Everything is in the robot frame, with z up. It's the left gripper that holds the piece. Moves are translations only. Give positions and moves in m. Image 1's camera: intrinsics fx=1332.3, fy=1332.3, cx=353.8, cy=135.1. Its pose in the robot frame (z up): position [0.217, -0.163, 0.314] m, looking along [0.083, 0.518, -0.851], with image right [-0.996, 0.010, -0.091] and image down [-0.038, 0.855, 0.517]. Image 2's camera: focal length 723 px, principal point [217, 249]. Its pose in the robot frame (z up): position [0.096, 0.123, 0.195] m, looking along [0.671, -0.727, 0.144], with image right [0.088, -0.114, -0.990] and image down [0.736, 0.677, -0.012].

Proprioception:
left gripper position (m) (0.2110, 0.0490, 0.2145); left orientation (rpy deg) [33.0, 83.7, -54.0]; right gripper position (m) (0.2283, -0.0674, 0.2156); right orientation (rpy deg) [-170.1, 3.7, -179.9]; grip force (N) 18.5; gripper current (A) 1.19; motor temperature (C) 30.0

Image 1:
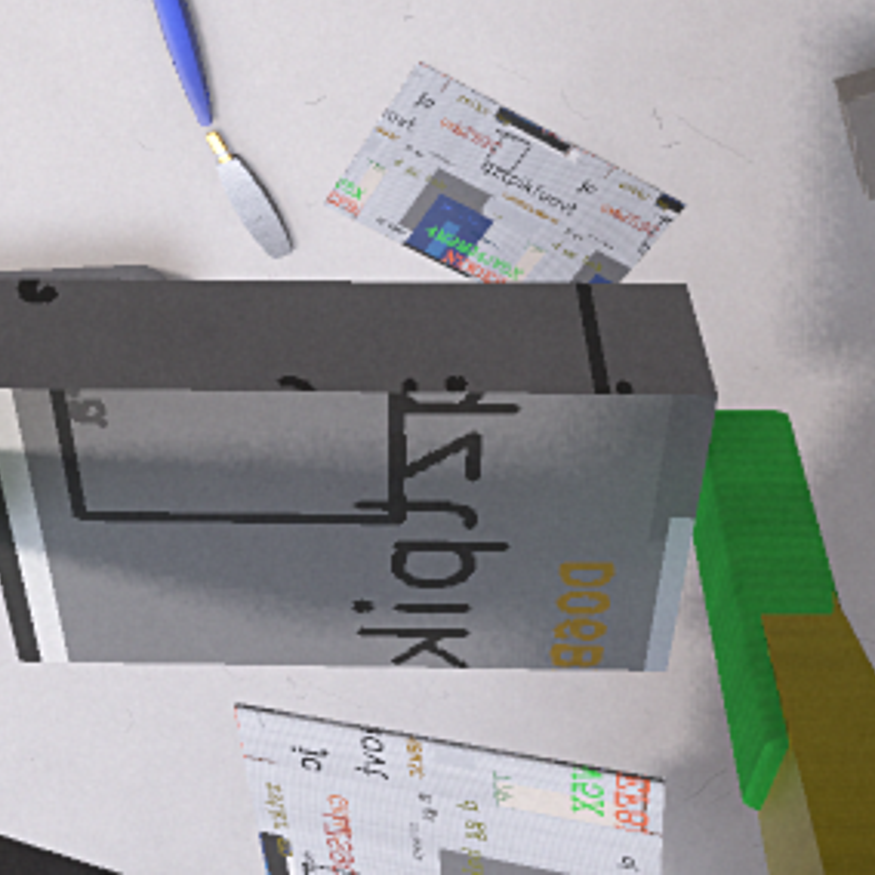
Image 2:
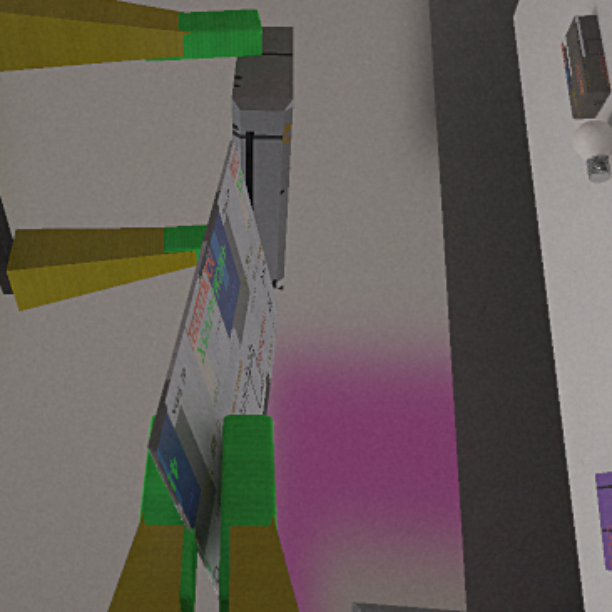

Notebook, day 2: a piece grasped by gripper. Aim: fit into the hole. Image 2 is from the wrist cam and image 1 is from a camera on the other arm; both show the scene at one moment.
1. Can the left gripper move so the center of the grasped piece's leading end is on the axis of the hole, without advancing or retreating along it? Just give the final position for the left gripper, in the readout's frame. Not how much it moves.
(0.2235, 0.0491, 0.2182)
